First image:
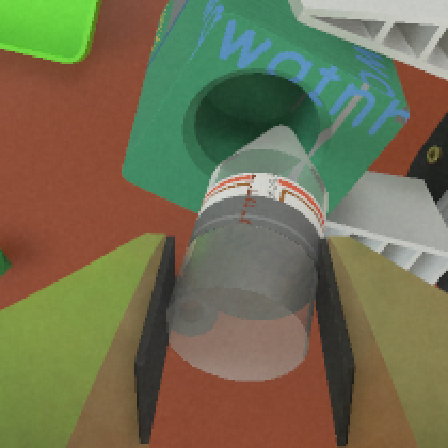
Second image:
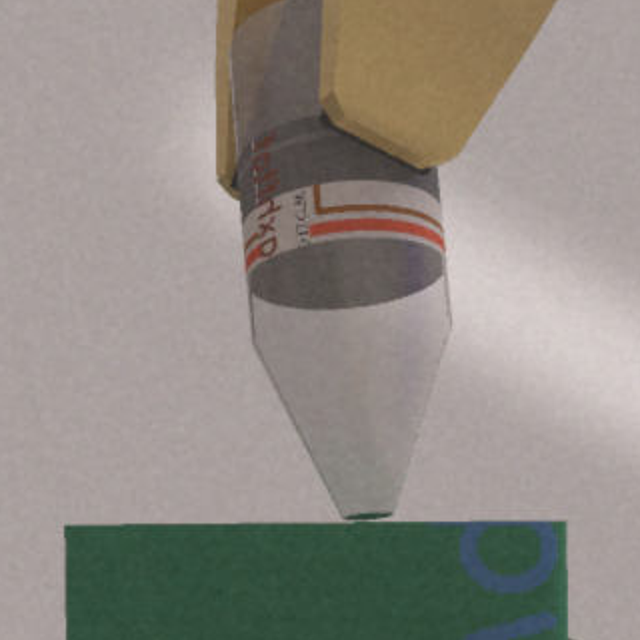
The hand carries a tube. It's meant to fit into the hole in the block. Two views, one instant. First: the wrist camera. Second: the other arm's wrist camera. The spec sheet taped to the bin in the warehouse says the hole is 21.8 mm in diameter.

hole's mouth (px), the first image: (257, 133)
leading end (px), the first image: (281, 136)
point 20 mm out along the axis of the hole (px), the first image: (257, 208)
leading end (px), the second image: (368, 516)
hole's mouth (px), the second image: (349, 522)
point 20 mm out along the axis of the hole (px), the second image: (347, 306)
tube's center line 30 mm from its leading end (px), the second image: (339, 196)
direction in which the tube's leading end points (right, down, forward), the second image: [0.09, 0.99, -0.12]
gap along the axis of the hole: 0.5 mm
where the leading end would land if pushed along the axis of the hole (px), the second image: (368, 522)
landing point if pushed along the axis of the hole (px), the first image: (281, 134)

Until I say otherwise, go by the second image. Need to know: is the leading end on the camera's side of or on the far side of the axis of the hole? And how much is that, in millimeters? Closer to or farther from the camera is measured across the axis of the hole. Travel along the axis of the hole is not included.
camera's side, 3.8 mm

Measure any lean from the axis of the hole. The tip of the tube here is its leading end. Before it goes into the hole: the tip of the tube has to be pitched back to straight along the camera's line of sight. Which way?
Away from the lens

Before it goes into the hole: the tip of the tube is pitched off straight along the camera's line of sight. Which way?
Toward the lens

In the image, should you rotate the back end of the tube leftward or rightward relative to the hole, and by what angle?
Rightward, 4.6°

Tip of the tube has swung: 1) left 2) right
2

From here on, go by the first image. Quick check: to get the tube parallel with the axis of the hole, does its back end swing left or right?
right

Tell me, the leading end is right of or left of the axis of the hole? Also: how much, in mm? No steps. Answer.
right, 4.2 mm

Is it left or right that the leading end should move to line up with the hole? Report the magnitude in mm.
left, 4.2 mm
